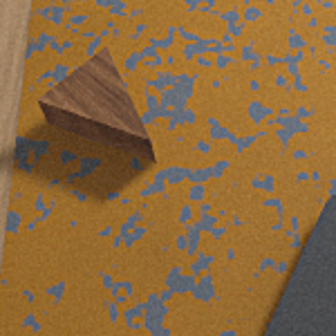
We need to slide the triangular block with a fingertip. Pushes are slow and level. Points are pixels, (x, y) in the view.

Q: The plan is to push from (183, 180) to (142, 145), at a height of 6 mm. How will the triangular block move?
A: It slides along with almost no turn.
